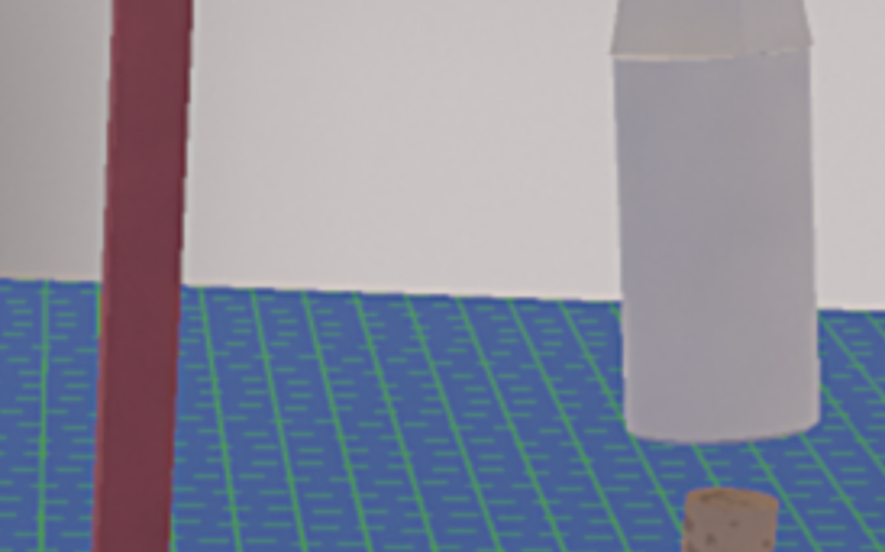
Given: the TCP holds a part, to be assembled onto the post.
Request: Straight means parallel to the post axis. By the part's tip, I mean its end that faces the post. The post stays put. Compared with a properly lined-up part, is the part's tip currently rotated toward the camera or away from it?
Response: The tip is rotated 3° toward the camera.

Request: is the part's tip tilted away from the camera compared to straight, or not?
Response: no

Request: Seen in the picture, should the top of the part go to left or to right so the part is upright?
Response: right

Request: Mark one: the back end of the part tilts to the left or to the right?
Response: left

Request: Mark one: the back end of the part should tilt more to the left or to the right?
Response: right

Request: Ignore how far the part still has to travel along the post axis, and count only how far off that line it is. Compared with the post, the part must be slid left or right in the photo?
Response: Right

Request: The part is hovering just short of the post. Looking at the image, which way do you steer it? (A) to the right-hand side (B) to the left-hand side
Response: A
